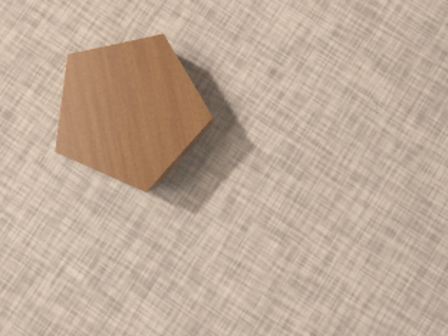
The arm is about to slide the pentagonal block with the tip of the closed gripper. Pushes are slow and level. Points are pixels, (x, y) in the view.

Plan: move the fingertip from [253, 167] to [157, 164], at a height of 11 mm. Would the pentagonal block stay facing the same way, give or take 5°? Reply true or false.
false
